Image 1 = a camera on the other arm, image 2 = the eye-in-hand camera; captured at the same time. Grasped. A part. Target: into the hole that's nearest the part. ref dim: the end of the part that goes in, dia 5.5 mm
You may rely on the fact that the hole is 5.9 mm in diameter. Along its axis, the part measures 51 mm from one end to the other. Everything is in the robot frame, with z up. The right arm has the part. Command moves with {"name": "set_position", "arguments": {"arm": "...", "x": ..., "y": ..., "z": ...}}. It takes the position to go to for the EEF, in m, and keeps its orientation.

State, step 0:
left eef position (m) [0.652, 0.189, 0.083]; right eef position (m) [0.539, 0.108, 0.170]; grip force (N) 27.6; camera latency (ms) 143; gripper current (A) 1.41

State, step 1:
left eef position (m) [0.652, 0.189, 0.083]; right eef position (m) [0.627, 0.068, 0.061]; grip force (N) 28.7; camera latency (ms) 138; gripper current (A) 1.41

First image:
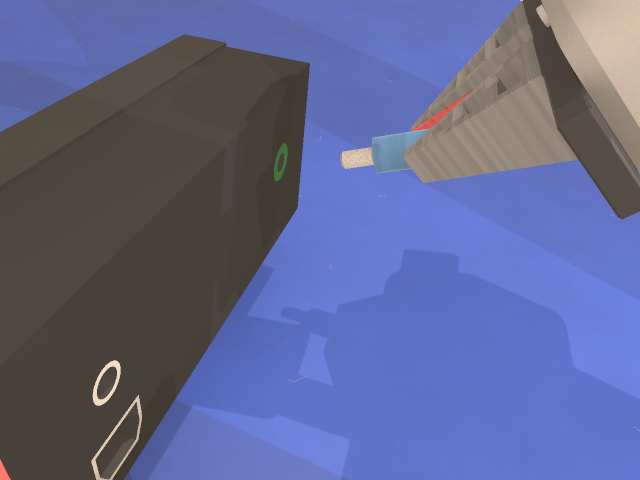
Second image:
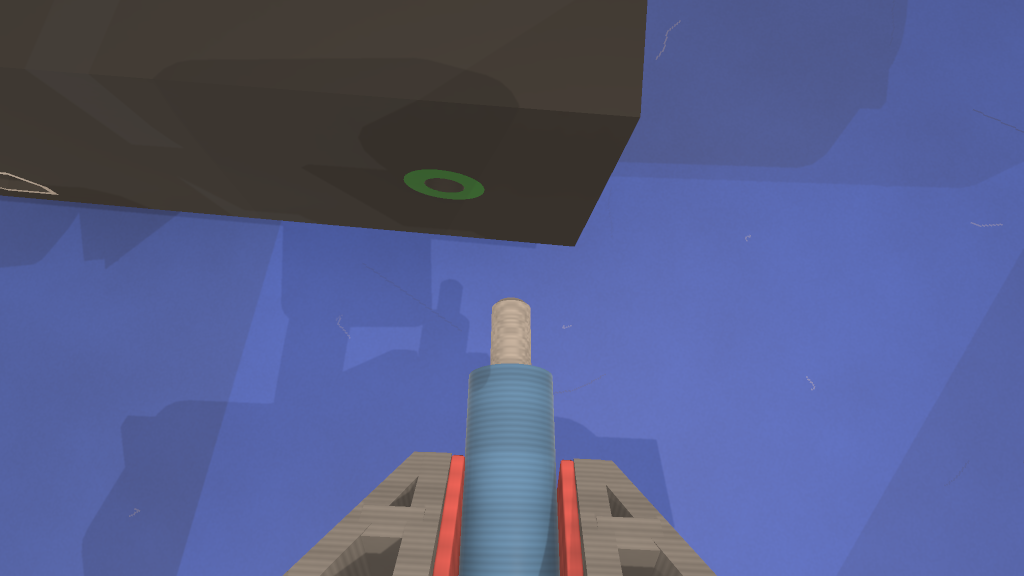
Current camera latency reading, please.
138 ms

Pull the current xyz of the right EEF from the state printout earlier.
[0.627, 0.068, 0.061]
